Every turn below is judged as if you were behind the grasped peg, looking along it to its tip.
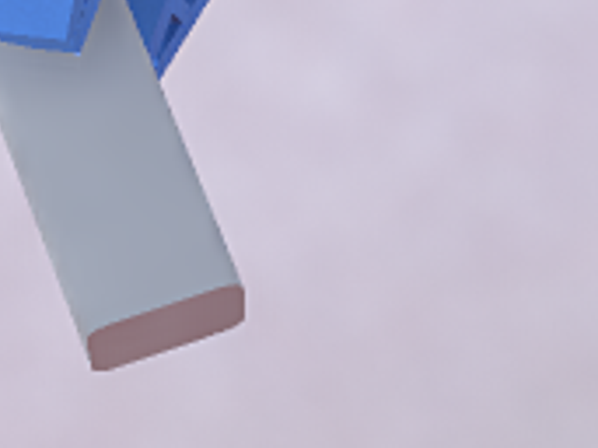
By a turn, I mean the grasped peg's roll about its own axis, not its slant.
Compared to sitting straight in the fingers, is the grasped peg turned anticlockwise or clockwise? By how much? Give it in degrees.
anticlockwise, 19.0°
